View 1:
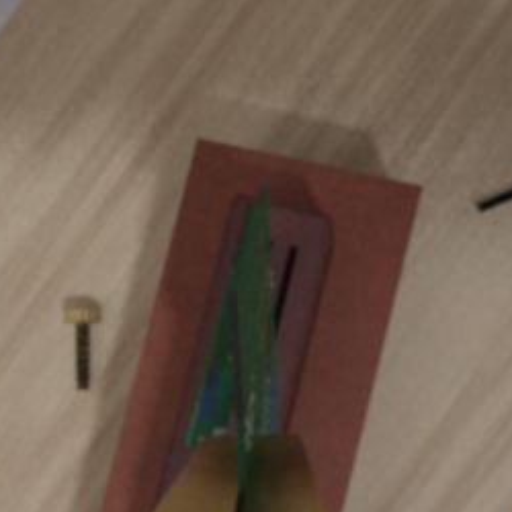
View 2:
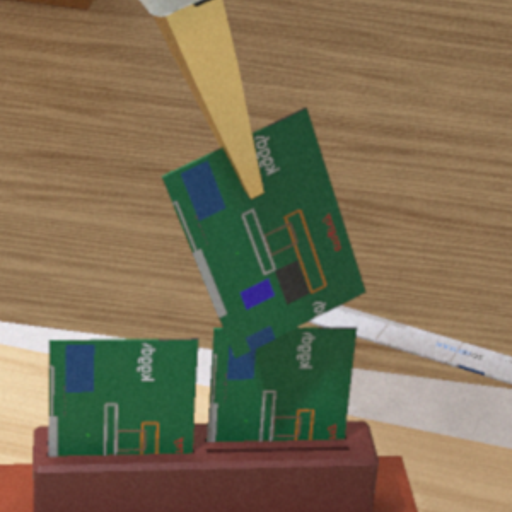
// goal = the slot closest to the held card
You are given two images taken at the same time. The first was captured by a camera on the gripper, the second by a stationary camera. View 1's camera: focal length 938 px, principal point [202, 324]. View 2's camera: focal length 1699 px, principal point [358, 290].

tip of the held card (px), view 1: [271, 314]
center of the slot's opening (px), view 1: [268, 346]
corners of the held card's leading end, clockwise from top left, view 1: [263, 187], [268, 187], [278, 432], [274, 432]
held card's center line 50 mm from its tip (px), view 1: [259, 405]
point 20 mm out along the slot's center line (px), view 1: [262, 341]
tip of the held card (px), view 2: [301, 325]
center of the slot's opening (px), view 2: [278, 449]
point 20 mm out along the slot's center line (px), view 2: [282, 407]
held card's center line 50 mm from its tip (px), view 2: [264, 222]
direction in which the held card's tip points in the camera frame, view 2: [0.24, 0.72, 0.65]
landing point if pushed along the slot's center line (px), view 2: [289, 456]
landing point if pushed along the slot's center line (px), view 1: [288, 337]
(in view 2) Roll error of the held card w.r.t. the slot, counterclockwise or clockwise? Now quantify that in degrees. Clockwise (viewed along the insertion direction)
counterclockwise, 15°
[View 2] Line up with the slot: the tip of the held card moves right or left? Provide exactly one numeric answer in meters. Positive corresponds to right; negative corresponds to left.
-0.0043
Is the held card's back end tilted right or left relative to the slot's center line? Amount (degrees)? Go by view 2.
left, 19°
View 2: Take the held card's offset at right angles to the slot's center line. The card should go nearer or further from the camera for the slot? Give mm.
Further, 3.7 mm.
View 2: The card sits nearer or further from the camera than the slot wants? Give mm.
Nearer, 3.7 mm.
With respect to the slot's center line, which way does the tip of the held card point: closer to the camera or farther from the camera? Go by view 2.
farther
